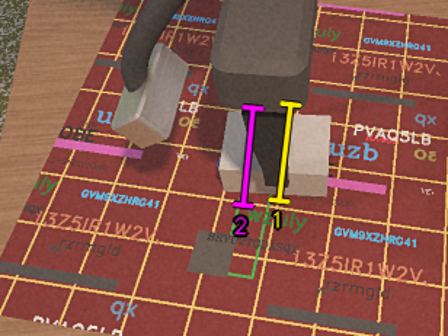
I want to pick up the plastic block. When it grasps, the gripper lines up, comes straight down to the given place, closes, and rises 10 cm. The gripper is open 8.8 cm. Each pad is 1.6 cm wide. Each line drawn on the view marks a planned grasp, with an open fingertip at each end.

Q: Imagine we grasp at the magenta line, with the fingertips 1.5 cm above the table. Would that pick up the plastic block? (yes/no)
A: yes
